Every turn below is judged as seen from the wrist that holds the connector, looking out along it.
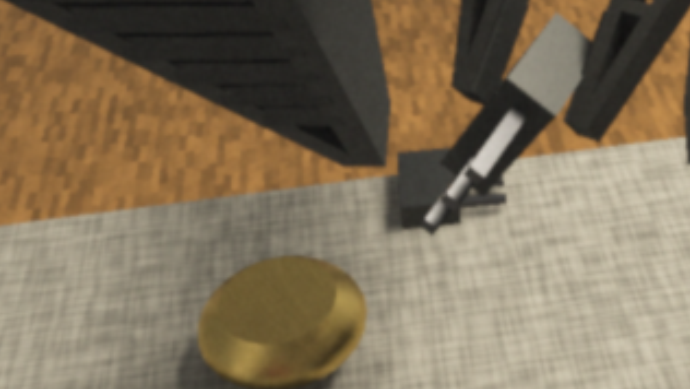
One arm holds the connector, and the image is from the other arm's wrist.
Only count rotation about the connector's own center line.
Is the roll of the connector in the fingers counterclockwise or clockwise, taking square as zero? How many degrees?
30° counterclockwise
